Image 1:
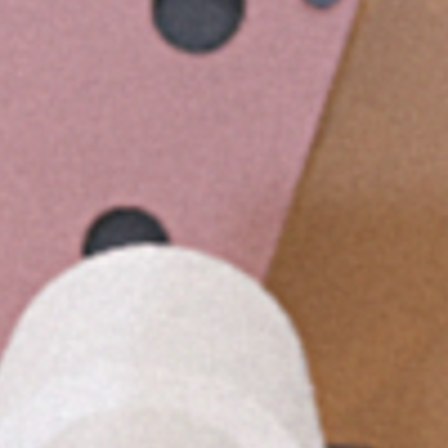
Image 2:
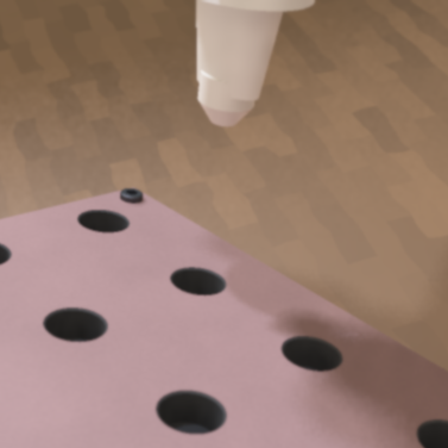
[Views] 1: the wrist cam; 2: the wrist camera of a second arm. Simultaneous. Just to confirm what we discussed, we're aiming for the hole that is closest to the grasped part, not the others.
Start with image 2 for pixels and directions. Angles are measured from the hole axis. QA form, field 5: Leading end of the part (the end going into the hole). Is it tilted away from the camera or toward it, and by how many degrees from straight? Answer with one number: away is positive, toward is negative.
2°
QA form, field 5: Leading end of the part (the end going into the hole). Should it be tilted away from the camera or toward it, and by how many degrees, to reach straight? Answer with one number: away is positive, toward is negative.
-2°
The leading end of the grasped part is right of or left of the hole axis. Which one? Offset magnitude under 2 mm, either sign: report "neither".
neither
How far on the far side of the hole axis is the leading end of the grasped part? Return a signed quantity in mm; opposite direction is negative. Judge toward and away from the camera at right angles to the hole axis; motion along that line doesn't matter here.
5.3
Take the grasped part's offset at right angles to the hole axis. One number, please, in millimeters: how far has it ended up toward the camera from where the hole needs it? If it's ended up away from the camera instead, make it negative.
-5.3 mm
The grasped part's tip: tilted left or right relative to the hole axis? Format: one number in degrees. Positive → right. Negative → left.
1
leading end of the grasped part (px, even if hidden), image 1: (163,312)
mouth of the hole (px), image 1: (126,250)
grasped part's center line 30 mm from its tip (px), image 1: (153,405)
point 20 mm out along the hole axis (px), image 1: (124,288)
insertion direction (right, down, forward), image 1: [0.00, -0.40, 0.92]
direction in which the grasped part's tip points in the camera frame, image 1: [0.04, -0.40, 0.91]
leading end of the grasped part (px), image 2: (223,121)
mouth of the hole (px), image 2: (198,281)
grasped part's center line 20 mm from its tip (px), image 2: (235,28)
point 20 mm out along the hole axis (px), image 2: (209,203)
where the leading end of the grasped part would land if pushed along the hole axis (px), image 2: (201,270)
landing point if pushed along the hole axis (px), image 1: (160,236)
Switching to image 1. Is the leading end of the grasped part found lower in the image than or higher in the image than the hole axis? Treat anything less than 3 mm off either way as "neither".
neither
